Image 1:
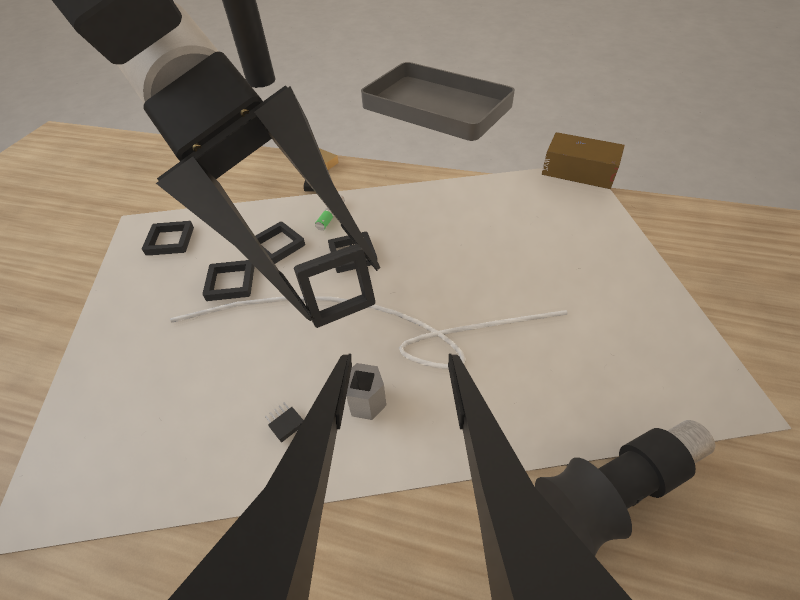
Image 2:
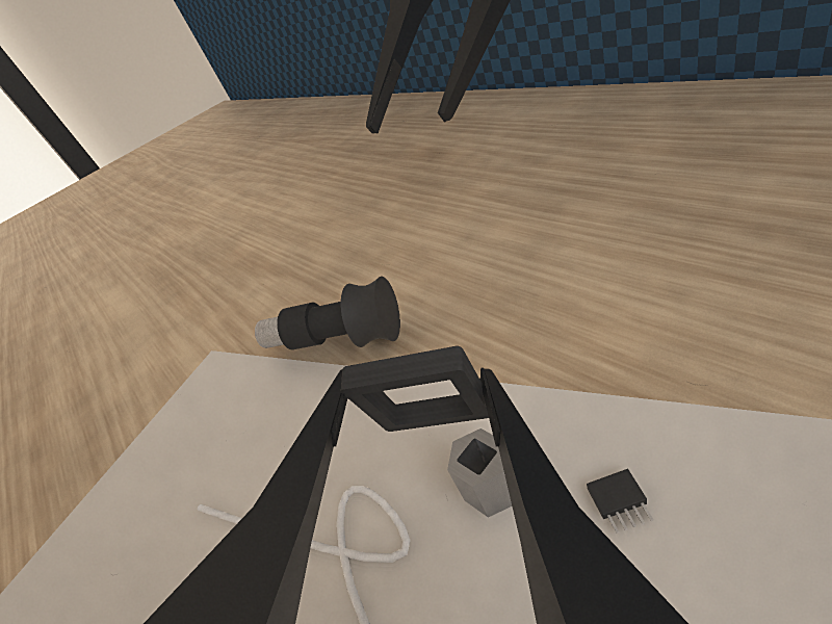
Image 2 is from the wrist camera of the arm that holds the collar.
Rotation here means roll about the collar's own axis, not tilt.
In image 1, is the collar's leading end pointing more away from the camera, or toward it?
Toward
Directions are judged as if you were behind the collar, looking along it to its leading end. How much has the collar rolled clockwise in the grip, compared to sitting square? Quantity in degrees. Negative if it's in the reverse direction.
-19.7
